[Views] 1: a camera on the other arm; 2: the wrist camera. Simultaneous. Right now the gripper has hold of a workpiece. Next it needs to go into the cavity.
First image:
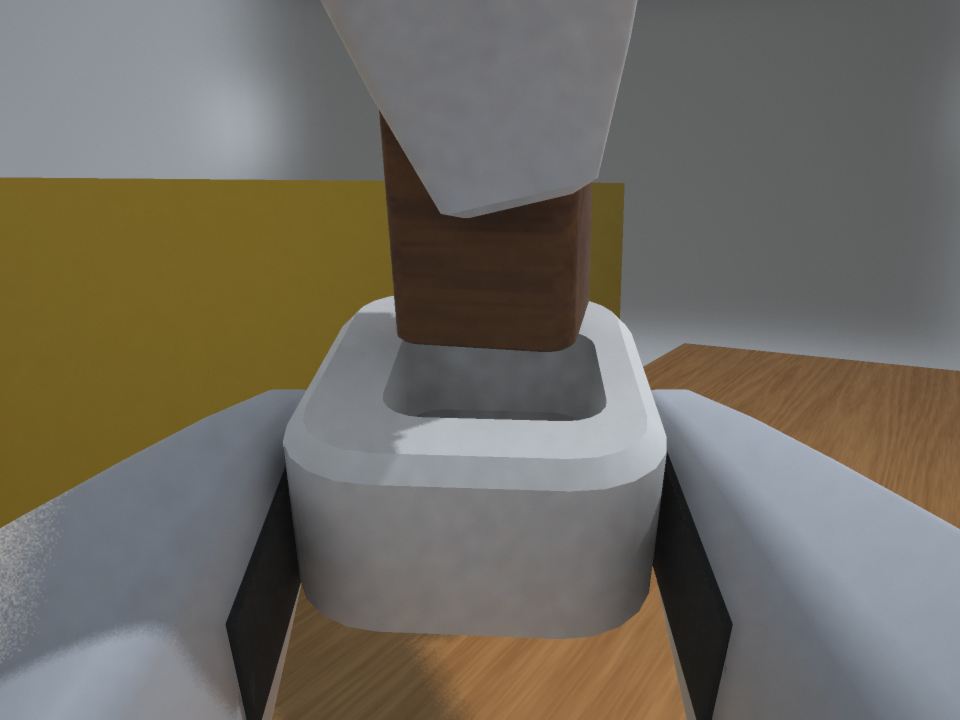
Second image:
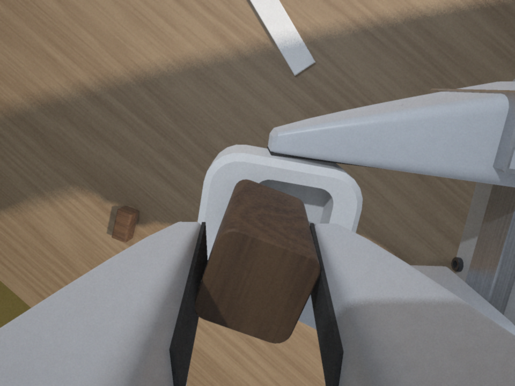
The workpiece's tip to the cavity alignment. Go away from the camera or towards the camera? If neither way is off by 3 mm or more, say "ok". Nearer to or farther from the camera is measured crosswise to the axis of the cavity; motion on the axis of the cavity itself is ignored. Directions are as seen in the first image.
Towards
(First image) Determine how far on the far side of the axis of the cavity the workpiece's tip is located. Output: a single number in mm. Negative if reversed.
7
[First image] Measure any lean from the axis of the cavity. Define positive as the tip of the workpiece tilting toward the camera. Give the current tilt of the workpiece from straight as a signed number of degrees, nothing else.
2
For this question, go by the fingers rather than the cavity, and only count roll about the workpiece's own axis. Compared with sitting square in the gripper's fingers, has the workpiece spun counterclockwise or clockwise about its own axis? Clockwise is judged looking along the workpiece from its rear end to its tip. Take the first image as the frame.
Clockwise
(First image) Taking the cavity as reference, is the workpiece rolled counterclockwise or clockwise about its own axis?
Clockwise
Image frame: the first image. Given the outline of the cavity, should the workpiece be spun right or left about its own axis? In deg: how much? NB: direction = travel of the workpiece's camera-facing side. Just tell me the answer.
Right, 11 degrees
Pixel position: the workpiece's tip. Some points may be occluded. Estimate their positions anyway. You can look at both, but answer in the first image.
(498, 317)
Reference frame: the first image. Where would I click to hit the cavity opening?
(496, 368)
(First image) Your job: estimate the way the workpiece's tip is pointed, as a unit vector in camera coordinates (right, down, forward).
[0.03, 0.92, 0.39]
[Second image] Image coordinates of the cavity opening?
(288, 222)
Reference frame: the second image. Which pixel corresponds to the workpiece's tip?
(260, 221)
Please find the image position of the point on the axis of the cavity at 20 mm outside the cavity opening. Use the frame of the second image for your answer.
(296, 256)
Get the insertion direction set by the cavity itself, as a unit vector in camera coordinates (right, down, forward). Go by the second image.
[0.00, -0.25, 0.97]
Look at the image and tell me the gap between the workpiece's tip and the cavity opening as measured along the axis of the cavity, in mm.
2 mm
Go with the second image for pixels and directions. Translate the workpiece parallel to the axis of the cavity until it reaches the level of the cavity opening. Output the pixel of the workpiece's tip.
(260, 218)
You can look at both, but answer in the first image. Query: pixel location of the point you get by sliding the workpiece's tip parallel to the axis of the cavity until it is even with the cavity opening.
(497, 339)
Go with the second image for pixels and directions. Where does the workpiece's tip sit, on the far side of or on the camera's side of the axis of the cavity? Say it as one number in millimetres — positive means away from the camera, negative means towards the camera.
-2
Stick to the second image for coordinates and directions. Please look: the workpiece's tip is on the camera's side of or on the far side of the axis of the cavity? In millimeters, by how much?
Camera's side, 2 mm
